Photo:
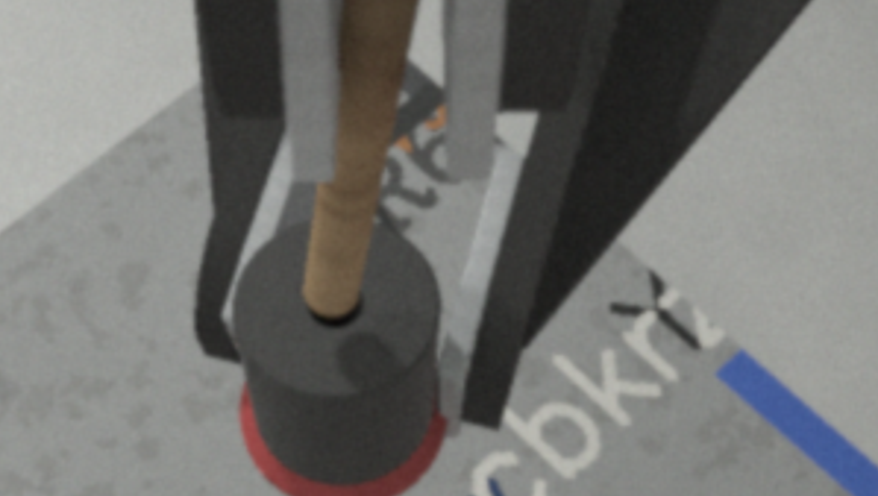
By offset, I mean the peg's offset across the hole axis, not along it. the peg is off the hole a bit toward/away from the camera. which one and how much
toward, 1.3 mm

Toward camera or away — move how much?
1.3 mm away from the camera.

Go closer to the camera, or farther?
Farther.

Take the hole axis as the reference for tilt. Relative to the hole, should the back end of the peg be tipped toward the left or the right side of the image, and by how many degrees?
Toward the left side, 7 degrees

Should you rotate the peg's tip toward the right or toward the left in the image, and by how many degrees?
Toward the right, 7°

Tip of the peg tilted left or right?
Left
